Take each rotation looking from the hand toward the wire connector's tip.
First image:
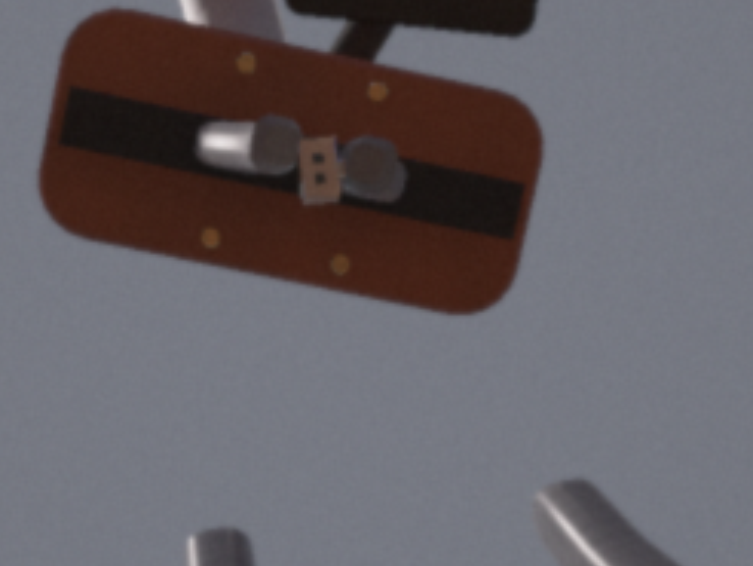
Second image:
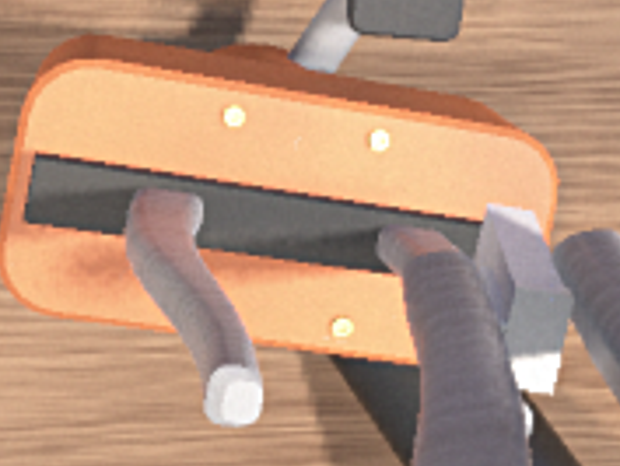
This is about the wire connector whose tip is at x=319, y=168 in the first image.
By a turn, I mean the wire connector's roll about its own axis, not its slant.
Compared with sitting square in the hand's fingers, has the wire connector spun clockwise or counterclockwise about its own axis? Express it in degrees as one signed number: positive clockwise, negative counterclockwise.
18
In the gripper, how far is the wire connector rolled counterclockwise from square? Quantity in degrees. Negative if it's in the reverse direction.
-18
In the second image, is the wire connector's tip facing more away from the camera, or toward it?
away
